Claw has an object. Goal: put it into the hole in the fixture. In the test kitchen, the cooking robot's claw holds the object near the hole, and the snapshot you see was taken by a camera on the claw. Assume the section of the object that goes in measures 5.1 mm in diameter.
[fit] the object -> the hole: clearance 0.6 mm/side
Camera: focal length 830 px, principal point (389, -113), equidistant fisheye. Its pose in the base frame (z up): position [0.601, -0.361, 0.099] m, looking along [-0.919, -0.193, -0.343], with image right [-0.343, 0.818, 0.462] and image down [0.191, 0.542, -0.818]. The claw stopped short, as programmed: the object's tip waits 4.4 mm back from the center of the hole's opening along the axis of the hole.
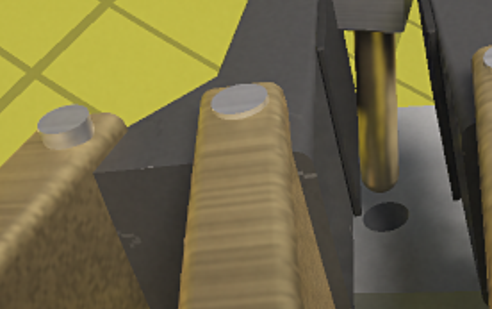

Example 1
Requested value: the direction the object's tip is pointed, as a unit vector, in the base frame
[-0.09, 0.48, -0.87]

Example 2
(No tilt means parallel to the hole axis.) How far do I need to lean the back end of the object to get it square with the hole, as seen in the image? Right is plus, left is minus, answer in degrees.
-7°

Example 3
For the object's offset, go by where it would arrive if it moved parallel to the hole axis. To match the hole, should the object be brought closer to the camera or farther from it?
Closer

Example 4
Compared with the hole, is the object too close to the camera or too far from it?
Too far

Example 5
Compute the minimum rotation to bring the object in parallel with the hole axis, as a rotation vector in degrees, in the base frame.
[7, 3, 1]

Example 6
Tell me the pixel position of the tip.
(380, 188)

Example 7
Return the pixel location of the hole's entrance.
(385, 216)

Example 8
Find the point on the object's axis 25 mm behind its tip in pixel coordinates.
(374, 23)

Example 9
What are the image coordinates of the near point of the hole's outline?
(389, 231)

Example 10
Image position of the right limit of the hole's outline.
(408, 212)

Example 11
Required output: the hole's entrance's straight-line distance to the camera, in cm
11.5 cm

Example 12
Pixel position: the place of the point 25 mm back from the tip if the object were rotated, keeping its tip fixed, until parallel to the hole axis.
(347, 25)

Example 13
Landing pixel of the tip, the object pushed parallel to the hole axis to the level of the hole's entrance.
(385, 213)
